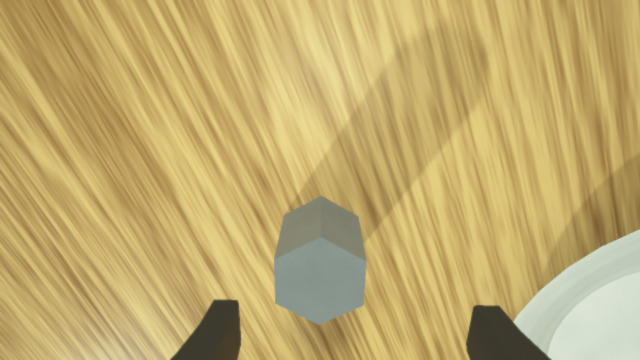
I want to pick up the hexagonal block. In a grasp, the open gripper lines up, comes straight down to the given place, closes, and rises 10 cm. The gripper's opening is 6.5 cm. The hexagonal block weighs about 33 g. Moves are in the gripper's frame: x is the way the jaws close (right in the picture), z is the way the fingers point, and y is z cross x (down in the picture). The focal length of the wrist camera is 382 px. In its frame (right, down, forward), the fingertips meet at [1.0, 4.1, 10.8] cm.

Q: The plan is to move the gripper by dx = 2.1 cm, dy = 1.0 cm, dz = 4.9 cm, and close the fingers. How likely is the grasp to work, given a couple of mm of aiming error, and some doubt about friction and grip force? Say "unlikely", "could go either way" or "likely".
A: unlikely

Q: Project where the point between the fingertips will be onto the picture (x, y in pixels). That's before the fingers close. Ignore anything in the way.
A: [394, 260]

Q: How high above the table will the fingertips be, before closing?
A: 2.0 cm

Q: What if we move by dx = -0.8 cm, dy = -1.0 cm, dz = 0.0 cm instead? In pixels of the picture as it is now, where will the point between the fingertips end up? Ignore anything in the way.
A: [326, 292]

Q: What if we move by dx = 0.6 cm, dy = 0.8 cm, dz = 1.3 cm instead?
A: [369, 315]

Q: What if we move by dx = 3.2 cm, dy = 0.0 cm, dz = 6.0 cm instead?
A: [418, 226]
